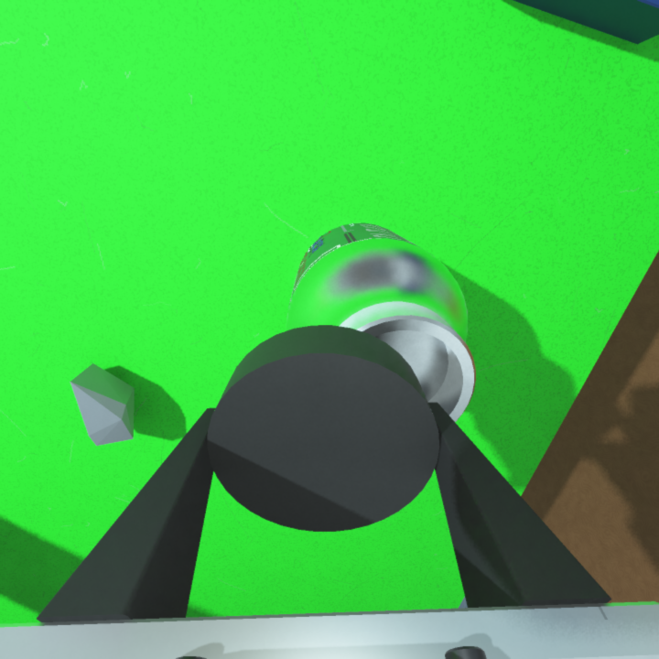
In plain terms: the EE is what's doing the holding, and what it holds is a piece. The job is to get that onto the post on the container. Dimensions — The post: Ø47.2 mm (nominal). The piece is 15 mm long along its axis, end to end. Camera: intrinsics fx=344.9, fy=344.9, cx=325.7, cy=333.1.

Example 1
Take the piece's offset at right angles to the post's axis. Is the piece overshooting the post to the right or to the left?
left

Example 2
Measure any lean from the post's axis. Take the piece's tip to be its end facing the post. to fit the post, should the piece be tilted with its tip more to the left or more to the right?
left
